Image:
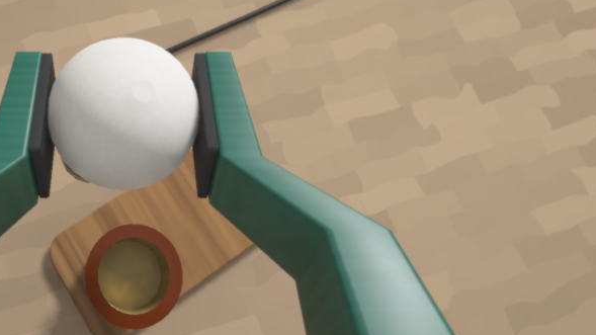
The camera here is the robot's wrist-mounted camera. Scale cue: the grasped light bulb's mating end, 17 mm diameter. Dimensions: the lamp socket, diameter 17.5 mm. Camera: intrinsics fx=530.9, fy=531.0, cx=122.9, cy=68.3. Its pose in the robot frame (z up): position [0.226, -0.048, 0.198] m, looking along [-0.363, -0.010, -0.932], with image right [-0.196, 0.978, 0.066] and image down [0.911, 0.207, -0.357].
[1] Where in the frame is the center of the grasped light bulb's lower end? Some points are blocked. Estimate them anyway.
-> (91, 150)

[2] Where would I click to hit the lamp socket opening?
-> (134, 274)

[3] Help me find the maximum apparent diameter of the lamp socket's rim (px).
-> 77 px

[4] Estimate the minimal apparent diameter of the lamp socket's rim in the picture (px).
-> 71 px

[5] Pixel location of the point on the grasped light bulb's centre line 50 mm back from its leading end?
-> (142, 90)

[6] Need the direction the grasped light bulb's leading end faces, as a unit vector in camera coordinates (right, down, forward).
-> [-0.23, 0.34, 0.91]

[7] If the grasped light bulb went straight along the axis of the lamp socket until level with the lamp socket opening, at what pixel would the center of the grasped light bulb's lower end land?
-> (91, 152)

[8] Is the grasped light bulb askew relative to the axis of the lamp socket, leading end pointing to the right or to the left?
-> left

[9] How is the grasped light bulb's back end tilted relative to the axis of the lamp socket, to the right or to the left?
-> right

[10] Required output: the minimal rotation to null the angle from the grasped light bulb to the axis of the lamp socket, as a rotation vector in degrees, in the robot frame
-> [9, 2, 0]

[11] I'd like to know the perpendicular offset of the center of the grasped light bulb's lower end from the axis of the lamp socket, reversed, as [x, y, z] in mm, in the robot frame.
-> [27.0, 16.7, 0.0]

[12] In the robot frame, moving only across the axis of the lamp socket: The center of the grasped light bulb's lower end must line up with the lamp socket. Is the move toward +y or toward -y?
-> +y

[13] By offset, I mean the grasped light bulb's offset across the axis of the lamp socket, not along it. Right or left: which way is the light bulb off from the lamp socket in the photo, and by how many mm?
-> Left, 11 mm

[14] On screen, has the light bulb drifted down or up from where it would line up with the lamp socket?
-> Up

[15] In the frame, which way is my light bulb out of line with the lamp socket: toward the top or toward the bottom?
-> top
